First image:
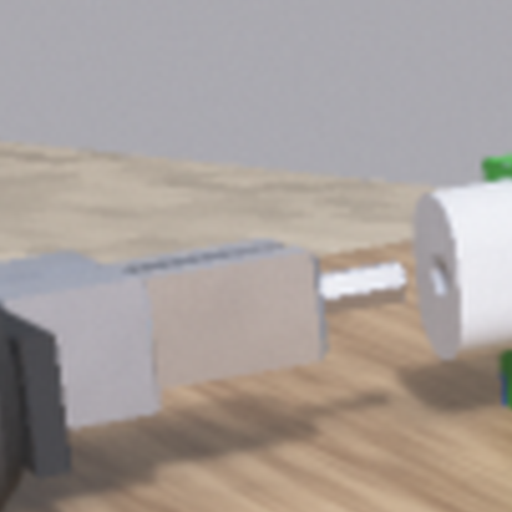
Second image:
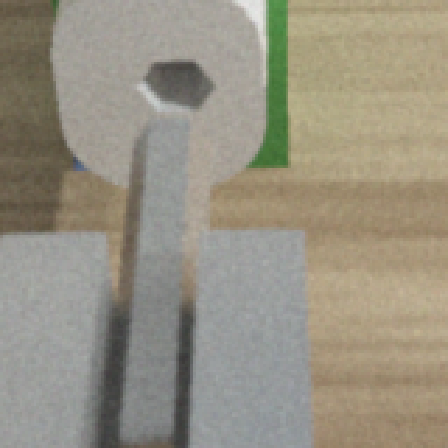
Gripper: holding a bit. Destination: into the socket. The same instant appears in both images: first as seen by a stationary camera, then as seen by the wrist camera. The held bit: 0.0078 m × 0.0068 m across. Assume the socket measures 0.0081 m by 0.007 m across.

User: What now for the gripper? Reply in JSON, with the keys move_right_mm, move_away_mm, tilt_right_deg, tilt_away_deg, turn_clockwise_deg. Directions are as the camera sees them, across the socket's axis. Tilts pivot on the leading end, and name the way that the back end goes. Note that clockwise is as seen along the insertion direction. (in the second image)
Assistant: {"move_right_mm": 0.0, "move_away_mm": 0.1, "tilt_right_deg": 0, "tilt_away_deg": 0, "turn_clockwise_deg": 0}
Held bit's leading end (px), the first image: (400, 281)
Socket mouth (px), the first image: (440, 275)
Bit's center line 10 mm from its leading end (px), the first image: (347, 290)
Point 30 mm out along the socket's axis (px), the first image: (281, 301)
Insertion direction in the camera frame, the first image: [0.96, -0.19, 0.20]
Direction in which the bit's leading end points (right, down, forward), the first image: [0.96, -0.19, 0.20]
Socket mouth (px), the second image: (176, 86)
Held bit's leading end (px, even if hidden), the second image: (172, 139)
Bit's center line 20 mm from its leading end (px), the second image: (160, 311)
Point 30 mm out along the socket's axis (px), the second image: (158, 335)
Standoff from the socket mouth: 7.6 mm
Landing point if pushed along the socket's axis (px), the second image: (176, 86)
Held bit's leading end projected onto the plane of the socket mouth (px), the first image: (440, 274)
